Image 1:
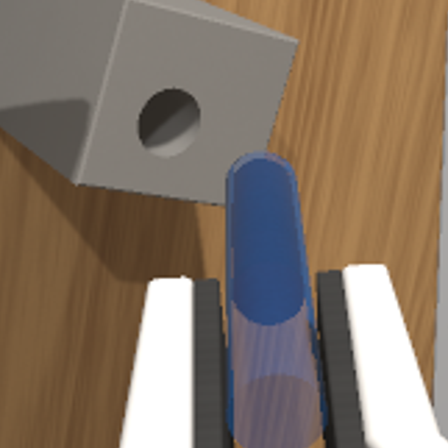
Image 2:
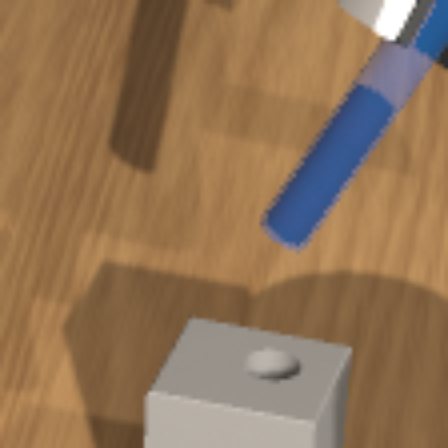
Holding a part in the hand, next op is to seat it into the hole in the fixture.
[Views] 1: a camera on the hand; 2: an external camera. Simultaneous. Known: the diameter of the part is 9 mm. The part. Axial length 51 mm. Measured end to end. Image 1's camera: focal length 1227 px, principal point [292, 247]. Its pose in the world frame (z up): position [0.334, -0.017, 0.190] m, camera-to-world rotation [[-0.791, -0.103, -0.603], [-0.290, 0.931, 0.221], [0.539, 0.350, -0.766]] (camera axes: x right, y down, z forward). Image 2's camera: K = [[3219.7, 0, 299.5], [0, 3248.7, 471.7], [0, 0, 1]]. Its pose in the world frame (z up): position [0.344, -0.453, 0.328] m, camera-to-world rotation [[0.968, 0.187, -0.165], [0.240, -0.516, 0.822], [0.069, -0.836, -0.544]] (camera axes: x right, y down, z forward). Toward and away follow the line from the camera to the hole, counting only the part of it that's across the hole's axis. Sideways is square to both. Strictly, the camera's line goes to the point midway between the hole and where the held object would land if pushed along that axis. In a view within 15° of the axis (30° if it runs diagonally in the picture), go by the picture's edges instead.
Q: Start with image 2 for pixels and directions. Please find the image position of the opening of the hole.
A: [272, 365]
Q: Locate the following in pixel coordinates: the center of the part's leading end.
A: [280, 236]
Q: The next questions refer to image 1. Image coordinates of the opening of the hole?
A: [169, 122]
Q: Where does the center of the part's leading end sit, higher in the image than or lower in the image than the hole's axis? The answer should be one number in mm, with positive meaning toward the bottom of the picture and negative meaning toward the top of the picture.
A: 0.5
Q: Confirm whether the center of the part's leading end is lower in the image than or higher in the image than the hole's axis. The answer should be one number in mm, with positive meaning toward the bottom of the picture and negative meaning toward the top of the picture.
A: 0.5
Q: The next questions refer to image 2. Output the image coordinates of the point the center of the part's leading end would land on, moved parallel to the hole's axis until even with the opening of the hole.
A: [271, 363]
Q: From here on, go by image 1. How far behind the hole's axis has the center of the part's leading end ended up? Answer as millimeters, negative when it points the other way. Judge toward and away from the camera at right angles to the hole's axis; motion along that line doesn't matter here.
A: 0.5
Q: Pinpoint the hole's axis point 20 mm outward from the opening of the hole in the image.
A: [241, 165]
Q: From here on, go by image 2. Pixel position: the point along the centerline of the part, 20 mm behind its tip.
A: [346, 140]
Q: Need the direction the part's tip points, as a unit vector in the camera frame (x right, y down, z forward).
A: [-0.54, 0.75, 0.37]
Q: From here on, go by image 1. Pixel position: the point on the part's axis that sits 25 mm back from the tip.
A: [267, 276]
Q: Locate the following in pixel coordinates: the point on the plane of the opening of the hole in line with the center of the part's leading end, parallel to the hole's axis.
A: [170, 127]
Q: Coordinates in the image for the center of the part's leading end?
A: [260, 181]
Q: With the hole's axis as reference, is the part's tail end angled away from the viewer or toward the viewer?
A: Toward
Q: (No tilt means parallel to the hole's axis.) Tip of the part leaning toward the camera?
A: No
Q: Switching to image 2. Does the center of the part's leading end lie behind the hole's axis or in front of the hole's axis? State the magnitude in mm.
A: 0.6 mm behind
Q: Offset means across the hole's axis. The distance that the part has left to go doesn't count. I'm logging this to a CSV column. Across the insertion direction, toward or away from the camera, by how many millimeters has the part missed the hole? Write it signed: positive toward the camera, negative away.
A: -0.6
